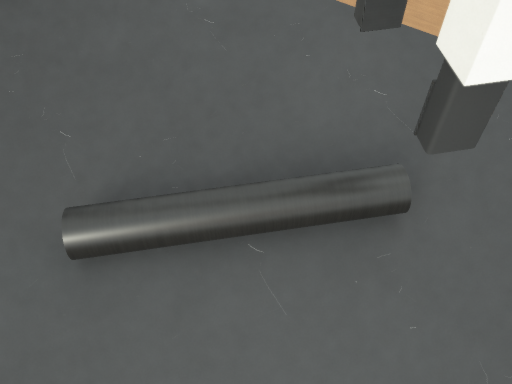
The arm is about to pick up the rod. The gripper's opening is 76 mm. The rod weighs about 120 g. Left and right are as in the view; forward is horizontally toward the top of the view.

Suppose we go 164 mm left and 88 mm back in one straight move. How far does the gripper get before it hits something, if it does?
All the way
